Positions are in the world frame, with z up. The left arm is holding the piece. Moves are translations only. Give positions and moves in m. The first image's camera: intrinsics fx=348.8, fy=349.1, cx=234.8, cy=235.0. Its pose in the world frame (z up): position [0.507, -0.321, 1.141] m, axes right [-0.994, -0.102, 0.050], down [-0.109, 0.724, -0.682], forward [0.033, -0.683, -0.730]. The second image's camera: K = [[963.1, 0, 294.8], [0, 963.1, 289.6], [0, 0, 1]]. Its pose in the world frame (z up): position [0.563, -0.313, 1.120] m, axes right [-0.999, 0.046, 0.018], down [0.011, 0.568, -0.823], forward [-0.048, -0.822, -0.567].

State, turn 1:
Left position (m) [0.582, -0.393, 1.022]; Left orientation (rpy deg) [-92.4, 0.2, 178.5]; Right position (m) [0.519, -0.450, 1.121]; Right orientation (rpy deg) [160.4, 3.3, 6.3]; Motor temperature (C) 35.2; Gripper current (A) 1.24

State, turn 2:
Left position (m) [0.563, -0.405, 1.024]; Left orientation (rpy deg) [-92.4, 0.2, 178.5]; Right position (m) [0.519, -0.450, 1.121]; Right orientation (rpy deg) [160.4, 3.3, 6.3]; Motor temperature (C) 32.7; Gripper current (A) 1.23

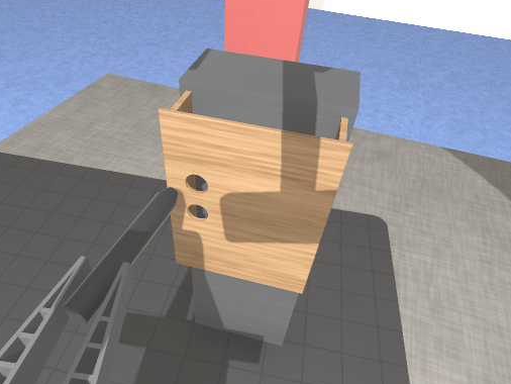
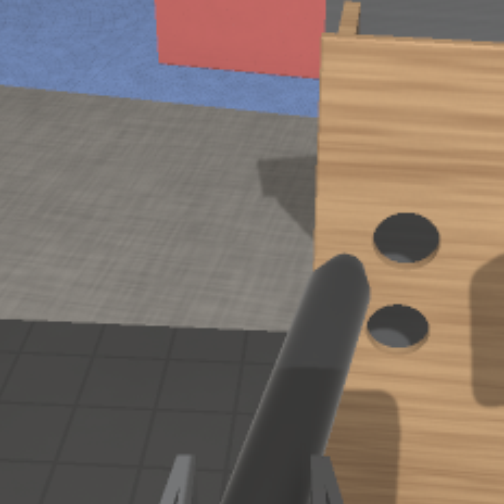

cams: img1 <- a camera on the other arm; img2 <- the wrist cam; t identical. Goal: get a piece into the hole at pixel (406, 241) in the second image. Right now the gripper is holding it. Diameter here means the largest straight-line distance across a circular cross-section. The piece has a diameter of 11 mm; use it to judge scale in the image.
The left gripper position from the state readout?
[0.563, -0.405, 1.024]

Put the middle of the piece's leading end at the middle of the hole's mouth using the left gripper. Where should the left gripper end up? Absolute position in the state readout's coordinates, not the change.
[0.552, -0.411, 1.026]

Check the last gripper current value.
1.23 A
